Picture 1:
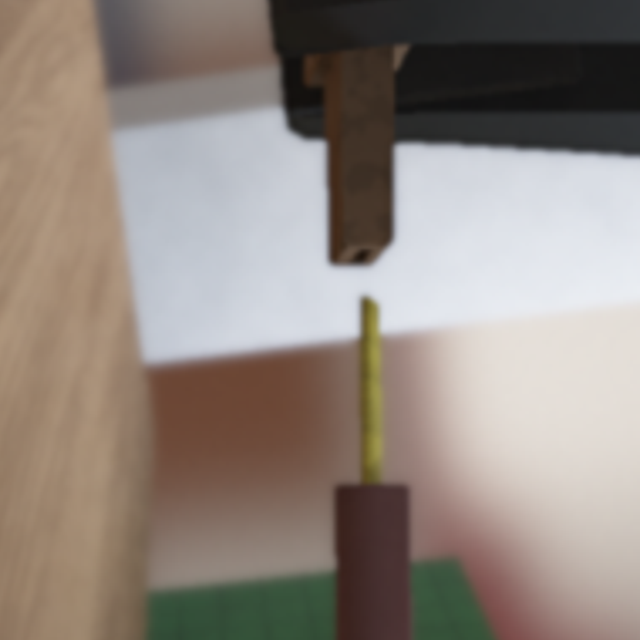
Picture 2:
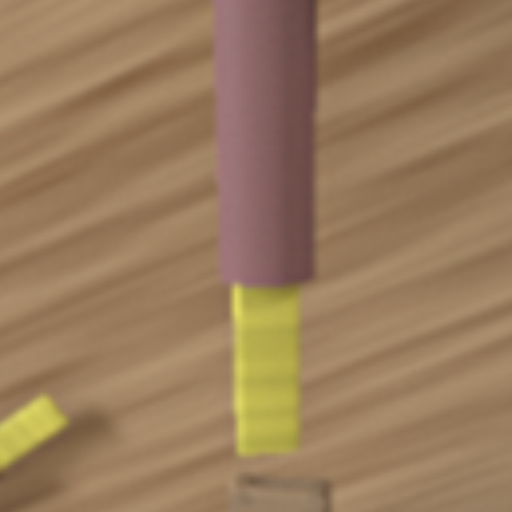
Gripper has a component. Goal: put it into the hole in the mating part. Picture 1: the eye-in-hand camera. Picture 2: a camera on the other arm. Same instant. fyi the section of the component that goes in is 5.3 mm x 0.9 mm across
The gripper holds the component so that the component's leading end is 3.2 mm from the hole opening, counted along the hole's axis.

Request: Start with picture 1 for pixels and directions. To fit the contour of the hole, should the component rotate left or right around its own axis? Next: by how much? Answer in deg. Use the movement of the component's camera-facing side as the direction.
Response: Right, 21°
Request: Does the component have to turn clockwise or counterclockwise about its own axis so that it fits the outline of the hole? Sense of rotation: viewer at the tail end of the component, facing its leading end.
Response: Clockwise
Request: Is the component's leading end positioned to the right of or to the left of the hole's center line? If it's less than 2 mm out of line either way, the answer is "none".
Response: none
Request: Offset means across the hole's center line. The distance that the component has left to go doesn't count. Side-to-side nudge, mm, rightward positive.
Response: -1 mm
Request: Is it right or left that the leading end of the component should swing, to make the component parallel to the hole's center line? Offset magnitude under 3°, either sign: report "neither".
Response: neither
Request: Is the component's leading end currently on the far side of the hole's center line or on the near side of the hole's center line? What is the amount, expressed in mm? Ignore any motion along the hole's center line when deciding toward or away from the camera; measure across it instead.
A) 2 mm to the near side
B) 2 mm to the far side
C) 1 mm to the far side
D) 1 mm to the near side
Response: C
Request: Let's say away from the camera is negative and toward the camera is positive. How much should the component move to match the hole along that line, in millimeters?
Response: +1 mm
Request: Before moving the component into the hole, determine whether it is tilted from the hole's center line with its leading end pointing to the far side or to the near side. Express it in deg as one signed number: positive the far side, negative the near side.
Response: 0
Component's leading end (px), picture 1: (369, 299)
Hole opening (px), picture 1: (360, 257)
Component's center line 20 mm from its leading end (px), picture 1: (372, 552)
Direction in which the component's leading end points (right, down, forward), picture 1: [0.00, -1.00, 0.08]
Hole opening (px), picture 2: (280, 483)
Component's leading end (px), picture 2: (269, 451)
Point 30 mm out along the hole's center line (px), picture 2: (278, 116)
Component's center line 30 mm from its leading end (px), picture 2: (265, 71)
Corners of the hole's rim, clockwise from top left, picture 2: (250, 478), (312, 483), (310, 488), (247, 483)
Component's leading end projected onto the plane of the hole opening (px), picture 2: (269, 486)
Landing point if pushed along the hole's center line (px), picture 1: (368, 259)
